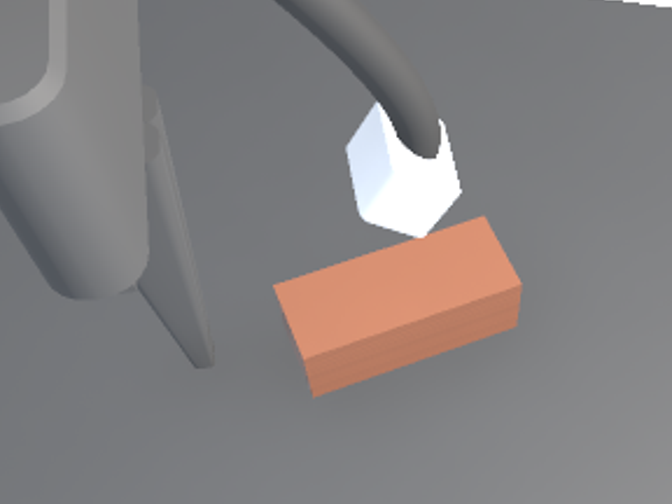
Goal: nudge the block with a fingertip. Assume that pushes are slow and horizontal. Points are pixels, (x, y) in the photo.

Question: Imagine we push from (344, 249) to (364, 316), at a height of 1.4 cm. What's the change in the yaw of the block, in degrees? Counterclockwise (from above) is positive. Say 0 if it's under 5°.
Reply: 25
